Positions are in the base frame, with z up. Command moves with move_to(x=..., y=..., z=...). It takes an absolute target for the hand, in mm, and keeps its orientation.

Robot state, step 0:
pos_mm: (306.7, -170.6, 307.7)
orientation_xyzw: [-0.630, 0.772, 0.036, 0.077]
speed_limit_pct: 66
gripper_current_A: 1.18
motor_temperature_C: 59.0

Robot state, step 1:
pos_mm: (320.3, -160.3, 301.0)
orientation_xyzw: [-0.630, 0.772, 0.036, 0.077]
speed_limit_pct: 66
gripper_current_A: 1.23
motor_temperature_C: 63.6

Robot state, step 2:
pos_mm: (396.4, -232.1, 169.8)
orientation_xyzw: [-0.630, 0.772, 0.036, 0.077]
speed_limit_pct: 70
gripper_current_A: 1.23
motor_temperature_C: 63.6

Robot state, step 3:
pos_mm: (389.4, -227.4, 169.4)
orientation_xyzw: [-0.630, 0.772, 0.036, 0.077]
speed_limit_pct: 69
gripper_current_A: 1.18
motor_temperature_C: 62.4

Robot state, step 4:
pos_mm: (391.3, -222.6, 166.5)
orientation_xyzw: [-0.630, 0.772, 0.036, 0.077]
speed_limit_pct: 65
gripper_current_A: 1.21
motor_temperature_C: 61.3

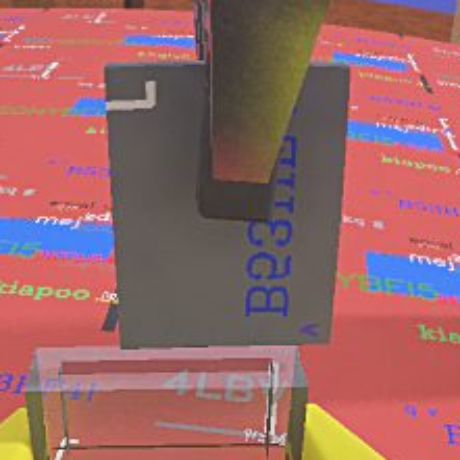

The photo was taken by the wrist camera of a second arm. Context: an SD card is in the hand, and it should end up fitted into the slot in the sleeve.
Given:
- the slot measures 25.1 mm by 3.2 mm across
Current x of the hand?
391.3 mm

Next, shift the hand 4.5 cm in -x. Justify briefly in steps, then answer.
Now at (391.3, -222.6, 166.5)
Move by (-45.0, 0.0, 0.0)
x: 391.3 - 45.0 = 346.3
y: -222.6 + 0.0 = -222.6
z: 166.5 + 0.0 = 166.5
So: move_to(x=346.3, y=-222.6, z=166.5)
